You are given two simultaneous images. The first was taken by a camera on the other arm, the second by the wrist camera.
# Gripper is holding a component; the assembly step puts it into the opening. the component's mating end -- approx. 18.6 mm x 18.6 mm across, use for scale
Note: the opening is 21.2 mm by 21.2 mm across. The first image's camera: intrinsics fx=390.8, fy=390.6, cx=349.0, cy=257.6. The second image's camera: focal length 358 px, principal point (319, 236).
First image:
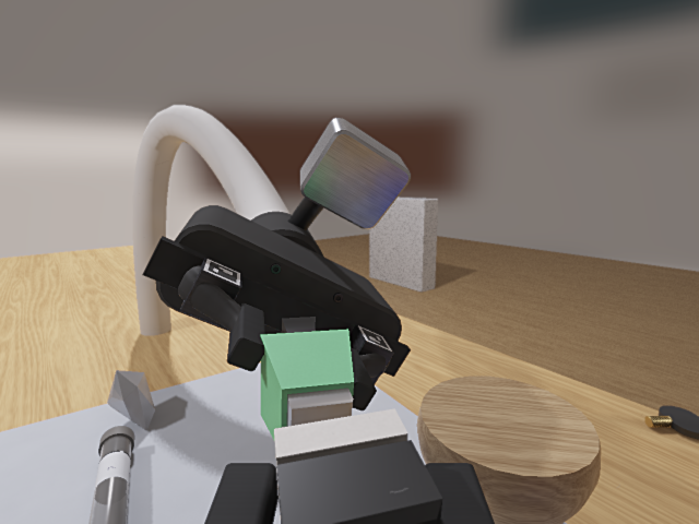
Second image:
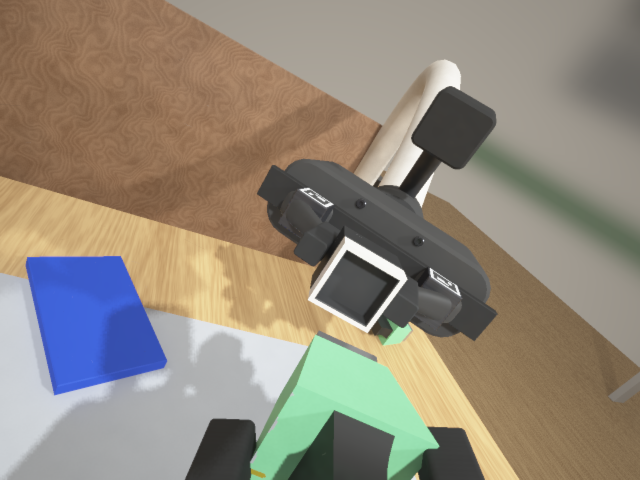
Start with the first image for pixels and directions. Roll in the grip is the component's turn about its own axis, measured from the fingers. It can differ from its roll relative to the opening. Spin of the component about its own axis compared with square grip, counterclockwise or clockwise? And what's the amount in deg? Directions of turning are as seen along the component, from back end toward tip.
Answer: 26.9° clockwise
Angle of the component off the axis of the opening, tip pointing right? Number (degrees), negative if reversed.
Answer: 1.5
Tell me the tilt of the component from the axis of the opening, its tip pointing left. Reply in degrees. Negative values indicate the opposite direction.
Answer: -1.5
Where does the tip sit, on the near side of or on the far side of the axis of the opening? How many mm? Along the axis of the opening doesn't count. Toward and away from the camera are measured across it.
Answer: 13.8 mm to the far side
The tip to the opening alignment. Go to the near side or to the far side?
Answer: Near side
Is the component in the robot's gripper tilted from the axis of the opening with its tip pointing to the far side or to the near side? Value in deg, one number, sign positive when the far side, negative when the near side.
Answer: -0.8
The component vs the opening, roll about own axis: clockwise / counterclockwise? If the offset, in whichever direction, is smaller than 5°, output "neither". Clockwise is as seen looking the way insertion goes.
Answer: neither
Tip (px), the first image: (321, 431)
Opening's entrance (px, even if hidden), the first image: (337, 467)
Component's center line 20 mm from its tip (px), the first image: (309, 391)
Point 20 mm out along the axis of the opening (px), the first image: (321, 407)
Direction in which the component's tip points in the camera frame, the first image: [0.26, 0.27, -0.93]
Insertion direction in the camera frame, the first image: [0.24, 0.29, -0.93]
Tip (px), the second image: (332, 365)
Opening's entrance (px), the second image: (356, 289)
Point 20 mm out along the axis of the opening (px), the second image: (359, 319)
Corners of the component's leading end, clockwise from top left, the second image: (319, 330), (374, 355), (345, 398), (293, 375)
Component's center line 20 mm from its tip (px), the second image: (332, 421)
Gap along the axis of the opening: 27.0 mm
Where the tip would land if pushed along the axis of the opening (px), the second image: (334, 317)
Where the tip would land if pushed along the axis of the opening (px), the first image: (341, 515)
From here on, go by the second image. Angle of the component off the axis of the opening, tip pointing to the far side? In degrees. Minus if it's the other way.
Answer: -1.6
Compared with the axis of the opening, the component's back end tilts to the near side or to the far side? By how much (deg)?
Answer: 1.6° to the far side
